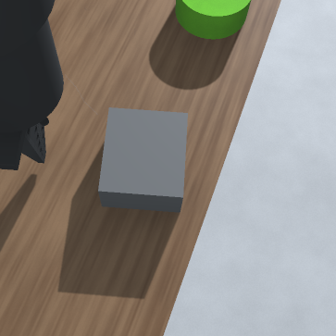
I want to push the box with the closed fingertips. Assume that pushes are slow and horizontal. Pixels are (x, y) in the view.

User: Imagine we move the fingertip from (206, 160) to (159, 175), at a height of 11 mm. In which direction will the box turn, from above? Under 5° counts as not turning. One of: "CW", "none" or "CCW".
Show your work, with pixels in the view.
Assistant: In the view, it goes mostly left.
The center of mass is at (144, 160).
The push's line passes below the center of mass.
Pushing left, below the center of mass, turns it clockwise.
Answer: CW
